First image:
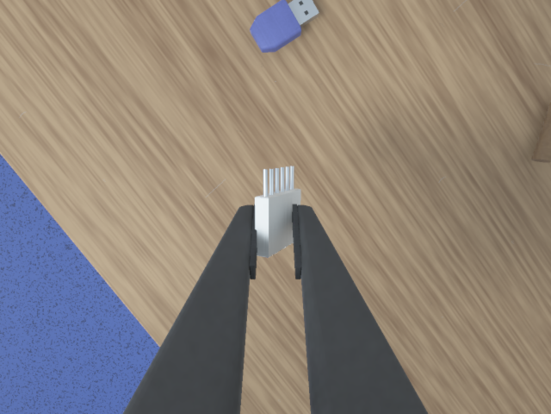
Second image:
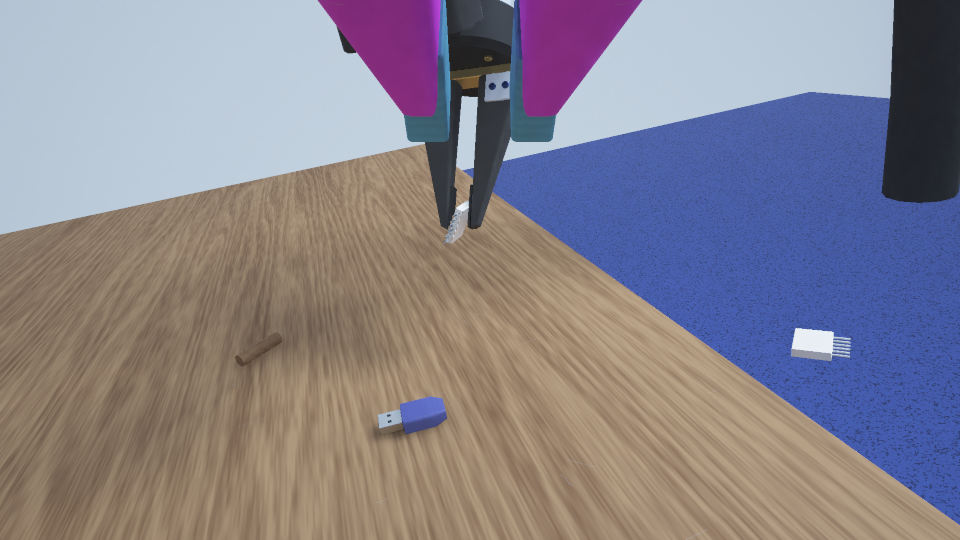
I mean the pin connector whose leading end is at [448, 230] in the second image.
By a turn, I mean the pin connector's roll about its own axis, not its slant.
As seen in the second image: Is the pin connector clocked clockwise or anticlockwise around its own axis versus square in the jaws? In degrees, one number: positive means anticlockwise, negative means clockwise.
-29
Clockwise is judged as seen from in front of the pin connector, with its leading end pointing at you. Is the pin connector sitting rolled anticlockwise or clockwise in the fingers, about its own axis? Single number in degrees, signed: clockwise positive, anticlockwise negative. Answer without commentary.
+29
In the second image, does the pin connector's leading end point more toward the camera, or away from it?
toward
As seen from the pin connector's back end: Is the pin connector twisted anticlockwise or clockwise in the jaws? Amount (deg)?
anticlockwise, 29 degrees
